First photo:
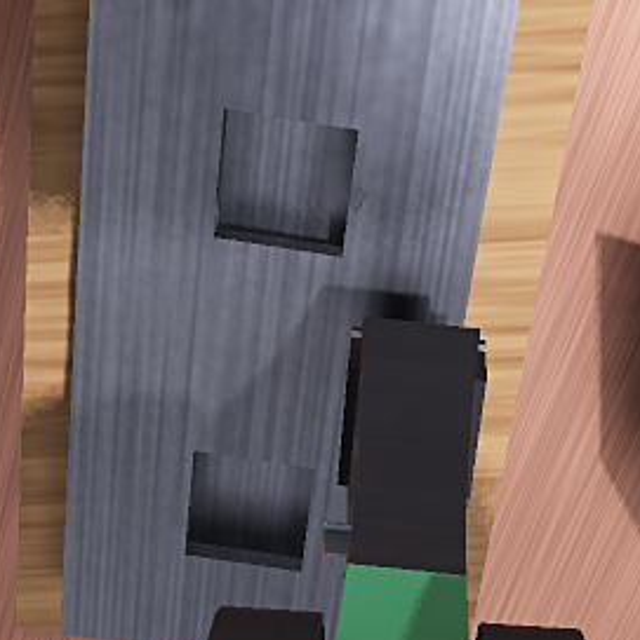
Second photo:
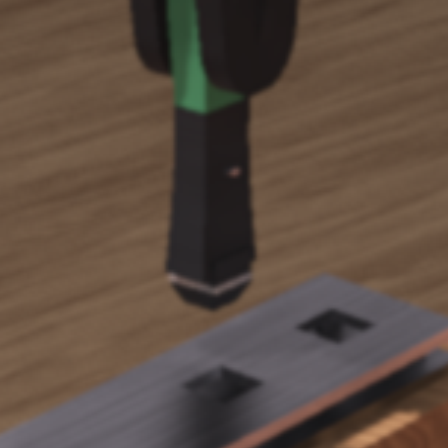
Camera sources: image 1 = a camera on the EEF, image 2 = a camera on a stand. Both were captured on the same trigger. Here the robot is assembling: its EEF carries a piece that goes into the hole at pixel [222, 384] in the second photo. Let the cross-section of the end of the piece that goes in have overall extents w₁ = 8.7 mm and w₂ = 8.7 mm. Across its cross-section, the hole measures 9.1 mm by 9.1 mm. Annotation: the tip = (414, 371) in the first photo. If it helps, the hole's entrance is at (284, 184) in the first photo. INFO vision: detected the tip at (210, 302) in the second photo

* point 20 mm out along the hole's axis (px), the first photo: (245, 290)
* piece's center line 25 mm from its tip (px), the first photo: (401, 578)
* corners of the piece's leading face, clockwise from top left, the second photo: (184, 302), (208, 292), (237, 301), (213, 312)
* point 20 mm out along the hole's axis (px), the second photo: (221, 260)
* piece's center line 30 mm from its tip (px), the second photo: (212, 112)
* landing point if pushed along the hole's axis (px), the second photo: (211, 342)
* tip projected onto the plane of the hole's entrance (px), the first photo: (418, 333)
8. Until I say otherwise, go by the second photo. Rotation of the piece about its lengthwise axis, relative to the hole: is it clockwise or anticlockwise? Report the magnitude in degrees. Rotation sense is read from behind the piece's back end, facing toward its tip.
anticlockwise, 2 degrees
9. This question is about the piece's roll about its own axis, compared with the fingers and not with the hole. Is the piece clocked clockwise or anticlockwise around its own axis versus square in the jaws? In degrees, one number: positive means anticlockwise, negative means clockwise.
-3
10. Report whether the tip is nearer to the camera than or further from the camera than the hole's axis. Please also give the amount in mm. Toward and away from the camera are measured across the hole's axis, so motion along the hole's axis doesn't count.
further, 14.0 mm
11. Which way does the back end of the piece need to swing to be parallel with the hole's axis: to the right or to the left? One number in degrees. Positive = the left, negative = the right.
1
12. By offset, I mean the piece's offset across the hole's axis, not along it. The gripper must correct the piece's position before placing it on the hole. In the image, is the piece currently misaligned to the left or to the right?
To the left
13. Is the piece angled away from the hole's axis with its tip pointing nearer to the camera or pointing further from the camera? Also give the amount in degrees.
nearer, 3 degrees
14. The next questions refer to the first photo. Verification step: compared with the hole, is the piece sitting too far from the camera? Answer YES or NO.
YES
